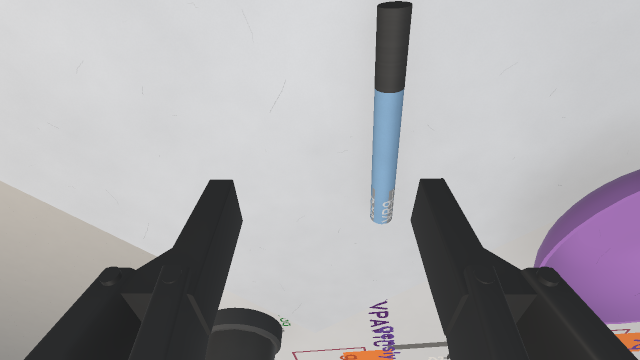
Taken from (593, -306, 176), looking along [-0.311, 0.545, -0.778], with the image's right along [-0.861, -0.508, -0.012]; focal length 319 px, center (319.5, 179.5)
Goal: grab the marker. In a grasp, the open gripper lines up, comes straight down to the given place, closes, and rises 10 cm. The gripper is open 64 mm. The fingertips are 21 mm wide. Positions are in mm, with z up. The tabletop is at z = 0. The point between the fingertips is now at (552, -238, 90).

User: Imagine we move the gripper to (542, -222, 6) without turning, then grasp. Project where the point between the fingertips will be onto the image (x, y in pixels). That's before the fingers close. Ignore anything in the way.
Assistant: (326, 130)

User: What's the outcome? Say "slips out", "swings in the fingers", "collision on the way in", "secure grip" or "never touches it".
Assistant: collision on the way in

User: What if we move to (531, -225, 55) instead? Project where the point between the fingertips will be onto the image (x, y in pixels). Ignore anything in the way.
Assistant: (348, 185)

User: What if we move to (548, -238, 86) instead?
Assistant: (336, 198)

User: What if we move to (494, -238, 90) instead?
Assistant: (444, 254)

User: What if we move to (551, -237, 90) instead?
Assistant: (326, 204)

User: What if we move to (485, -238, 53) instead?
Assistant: (434, 202)

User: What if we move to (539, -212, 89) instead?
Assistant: (318, 250)

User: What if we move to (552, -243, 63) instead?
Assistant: (332, 149)

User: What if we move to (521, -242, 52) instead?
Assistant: (385, 167)
